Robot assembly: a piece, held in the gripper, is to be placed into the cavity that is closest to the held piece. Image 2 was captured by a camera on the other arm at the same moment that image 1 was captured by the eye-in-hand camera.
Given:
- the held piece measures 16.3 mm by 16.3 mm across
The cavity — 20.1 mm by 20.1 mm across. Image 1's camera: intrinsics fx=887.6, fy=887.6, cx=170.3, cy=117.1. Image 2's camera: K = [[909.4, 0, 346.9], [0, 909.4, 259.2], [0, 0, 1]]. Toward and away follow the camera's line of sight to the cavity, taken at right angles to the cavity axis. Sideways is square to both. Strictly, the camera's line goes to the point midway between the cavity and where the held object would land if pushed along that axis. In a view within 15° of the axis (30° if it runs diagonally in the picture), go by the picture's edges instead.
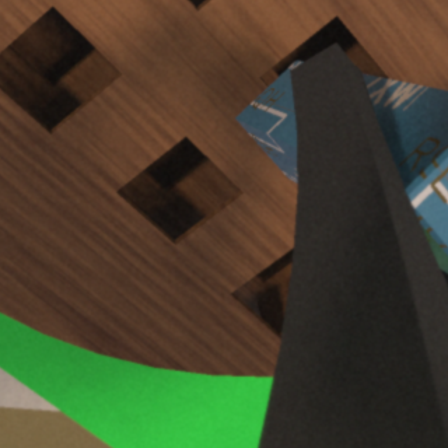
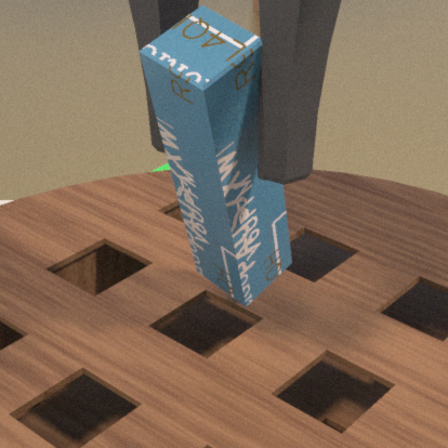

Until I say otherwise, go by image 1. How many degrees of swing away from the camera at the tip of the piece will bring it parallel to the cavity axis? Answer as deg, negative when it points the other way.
-15
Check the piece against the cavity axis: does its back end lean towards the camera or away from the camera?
Towards
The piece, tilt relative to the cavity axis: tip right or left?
Left
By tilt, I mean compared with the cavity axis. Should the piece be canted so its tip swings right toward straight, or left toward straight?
Right
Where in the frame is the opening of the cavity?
(326, 79)
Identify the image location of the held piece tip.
(291, 119)
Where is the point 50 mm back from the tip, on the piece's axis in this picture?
(410, 166)
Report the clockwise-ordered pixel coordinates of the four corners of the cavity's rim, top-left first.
(259, 77), (337, 15), (391, 80), (315, 138)
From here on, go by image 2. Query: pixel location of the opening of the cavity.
(206, 322)
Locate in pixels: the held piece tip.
(244, 268)
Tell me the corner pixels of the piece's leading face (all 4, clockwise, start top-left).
(200, 272), (243, 233), (289, 264), (246, 305)
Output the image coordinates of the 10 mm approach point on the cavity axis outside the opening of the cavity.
(203, 289)
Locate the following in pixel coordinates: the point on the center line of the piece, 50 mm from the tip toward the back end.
(217, 123)
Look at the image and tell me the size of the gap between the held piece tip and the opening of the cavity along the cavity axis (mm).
13.7 mm
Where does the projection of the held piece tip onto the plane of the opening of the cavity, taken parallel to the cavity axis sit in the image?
(247, 313)
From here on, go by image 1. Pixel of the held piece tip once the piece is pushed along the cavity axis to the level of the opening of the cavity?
(276, 88)
